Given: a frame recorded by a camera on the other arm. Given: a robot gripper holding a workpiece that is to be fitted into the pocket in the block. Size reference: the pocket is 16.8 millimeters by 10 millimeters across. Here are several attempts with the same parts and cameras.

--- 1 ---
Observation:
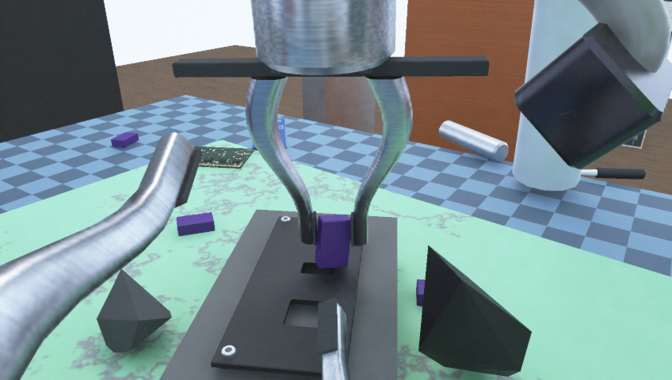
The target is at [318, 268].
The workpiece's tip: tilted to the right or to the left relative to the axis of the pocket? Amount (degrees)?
left, 5°

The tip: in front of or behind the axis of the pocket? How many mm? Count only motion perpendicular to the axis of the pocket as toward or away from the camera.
behind, 0.3 mm

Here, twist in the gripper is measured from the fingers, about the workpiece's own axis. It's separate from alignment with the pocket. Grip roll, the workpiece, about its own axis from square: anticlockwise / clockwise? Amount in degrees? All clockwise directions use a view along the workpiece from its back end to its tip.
anticlockwise, 24°

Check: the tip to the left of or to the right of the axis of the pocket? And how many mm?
right, 6.5 mm
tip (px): [331, 264]
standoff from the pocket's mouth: 2.3 mm

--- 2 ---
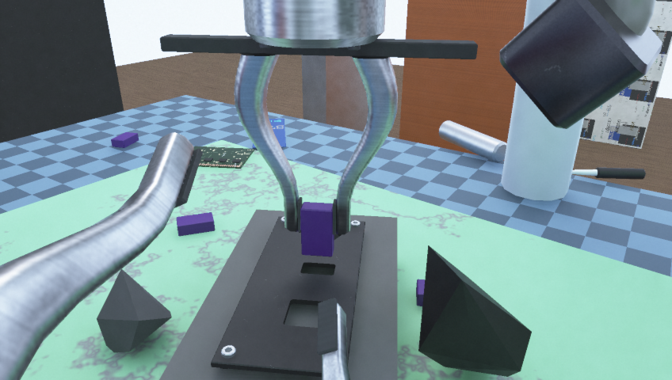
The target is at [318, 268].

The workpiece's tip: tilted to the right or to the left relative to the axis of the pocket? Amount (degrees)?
0°

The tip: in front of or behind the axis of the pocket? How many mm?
0.0 mm

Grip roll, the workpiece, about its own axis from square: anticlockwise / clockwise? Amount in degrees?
0°

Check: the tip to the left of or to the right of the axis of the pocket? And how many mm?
0.0 mm
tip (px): [318, 251]
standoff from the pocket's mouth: 9.9 mm

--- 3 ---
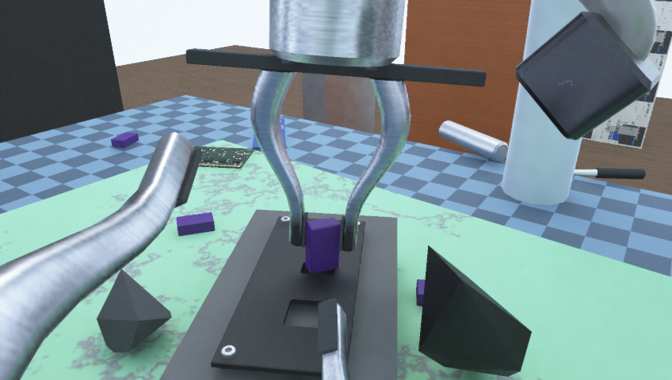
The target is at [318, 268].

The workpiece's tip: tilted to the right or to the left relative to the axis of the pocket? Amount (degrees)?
left, 2°

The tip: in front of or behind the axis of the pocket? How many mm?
behind, 0.7 mm

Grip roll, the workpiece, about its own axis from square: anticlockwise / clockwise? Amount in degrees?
anticlockwise, 29°

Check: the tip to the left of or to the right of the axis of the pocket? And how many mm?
right, 1.8 mm
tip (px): [321, 267]
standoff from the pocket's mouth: 0.5 mm

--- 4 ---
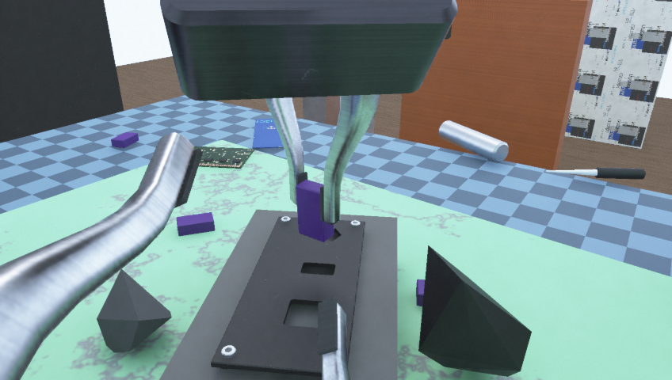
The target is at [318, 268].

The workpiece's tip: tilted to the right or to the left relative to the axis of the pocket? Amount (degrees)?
right, 2°

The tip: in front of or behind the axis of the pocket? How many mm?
in front, 6.1 mm

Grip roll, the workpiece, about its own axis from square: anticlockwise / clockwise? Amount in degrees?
anticlockwise, 15°

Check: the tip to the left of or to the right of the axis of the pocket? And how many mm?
left, 0.7 mm
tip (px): [316, 234]
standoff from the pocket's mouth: 23.3 mm

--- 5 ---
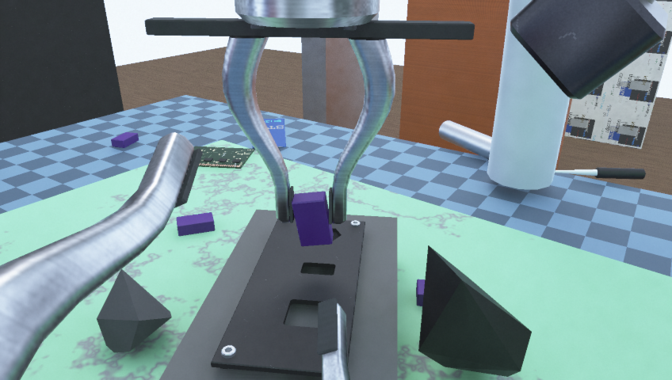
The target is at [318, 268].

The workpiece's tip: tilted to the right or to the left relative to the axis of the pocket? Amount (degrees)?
right, 9°

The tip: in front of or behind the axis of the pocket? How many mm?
in front, 2.1 mm

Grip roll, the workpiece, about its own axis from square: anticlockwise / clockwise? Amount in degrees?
0°

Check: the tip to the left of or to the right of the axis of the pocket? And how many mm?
left, 0.2 mm
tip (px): [317, 240]
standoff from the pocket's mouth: 17.6 mm

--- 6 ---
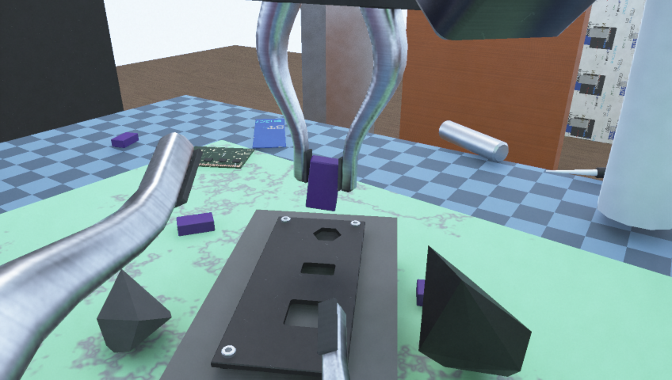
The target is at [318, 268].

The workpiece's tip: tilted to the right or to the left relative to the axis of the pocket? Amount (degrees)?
left, 7°

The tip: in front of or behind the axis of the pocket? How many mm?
behind, 14.9 mm

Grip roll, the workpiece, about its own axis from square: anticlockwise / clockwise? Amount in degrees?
anticlockwise, 23°

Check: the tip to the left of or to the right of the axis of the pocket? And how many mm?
right, 1.7 mm
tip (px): [320, 206]
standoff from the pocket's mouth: 27.7 mm

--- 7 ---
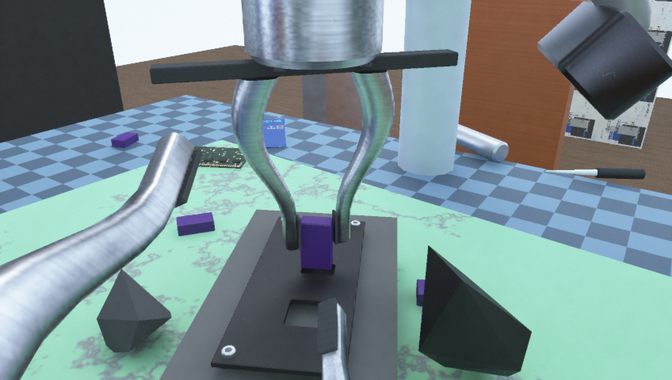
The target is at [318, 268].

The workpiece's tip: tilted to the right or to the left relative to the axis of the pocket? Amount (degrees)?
0°

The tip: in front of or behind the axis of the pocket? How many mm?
in front, 0.1 mm

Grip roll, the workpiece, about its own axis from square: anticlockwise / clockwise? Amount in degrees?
clockwise, 23°

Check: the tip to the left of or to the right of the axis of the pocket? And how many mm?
left, 0.6 mm
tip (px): [316, 264]
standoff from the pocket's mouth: 2.3 mm

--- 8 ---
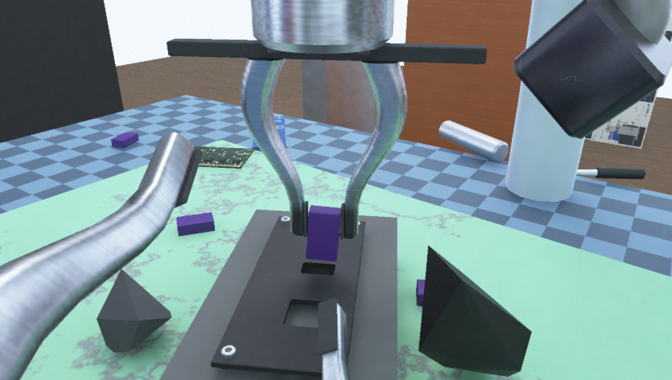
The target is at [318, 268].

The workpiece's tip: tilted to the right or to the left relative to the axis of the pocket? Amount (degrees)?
left, 5°

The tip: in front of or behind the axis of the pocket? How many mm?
in front, 2.0 mm

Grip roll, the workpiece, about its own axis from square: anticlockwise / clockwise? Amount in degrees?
anticlockwise, 3°

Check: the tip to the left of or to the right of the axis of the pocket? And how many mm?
right, 1.8 mm
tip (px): [321, 256]
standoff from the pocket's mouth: 8.5 mm
